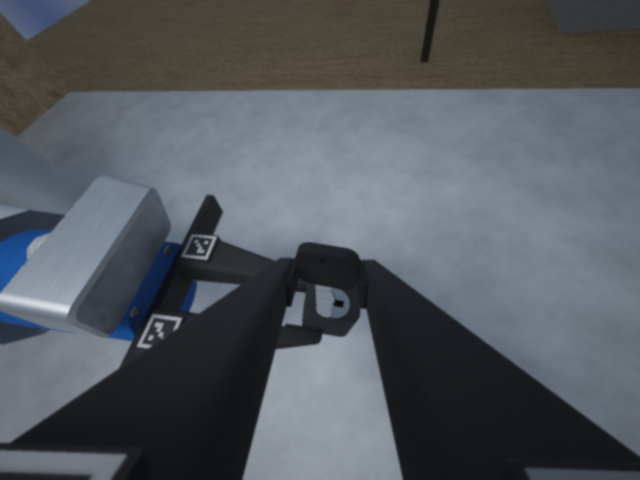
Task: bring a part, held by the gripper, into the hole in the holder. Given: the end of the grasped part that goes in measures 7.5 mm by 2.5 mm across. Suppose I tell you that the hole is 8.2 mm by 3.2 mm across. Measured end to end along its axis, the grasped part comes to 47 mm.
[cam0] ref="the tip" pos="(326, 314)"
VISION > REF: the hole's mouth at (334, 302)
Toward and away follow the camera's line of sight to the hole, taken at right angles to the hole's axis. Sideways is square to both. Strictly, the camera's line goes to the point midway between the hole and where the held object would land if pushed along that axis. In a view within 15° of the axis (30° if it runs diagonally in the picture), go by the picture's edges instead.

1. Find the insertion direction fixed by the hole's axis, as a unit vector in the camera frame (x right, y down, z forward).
[-0.09, 0.52, 0.85]
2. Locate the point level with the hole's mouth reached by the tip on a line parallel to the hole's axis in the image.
(325, 315)
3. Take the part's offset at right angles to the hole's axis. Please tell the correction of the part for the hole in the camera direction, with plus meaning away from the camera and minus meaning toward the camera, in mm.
+7 mm
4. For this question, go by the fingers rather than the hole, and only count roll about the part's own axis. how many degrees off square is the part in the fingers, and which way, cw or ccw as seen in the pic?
10° cw
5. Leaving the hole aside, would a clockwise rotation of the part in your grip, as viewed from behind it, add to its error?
Yes
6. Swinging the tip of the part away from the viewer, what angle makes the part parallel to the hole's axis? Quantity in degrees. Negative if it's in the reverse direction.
4
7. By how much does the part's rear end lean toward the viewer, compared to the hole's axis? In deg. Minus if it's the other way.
-4
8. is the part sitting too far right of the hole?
no
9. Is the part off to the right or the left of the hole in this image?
The left
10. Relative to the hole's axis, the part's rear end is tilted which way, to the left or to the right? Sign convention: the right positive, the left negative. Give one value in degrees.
-7
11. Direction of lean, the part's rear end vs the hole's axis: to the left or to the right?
Left
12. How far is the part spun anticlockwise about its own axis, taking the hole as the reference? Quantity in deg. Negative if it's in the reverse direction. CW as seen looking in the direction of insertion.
-4
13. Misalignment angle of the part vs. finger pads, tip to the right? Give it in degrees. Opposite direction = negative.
0
